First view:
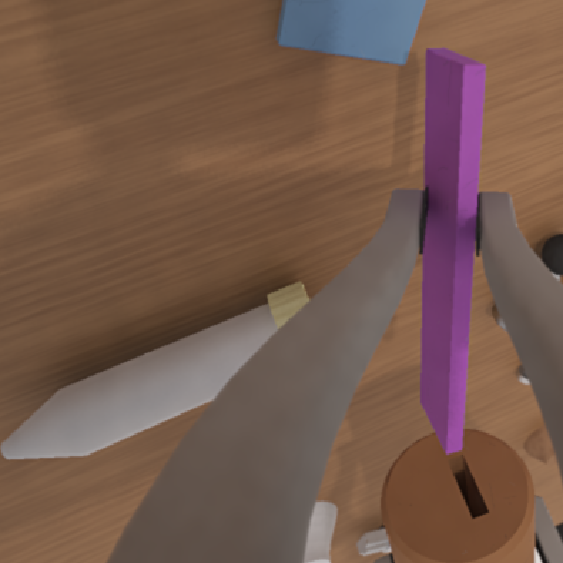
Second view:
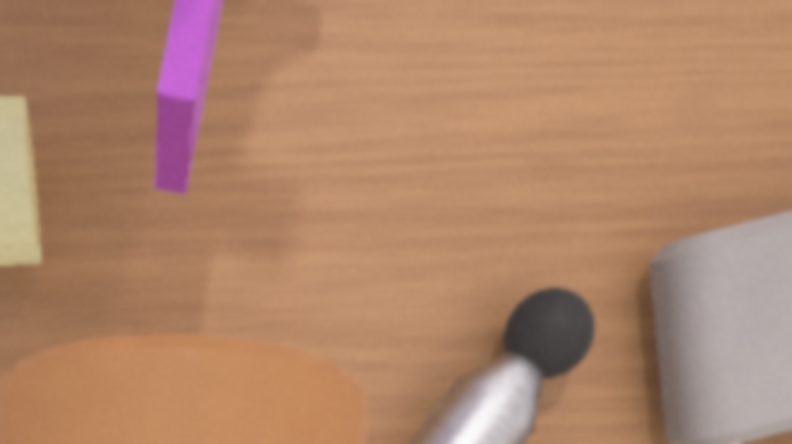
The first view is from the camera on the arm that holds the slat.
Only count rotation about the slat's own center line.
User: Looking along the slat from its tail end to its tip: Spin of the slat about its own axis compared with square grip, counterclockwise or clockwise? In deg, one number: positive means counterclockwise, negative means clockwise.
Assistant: 23
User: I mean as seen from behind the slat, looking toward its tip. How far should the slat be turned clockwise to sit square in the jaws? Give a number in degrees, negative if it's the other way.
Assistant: 23
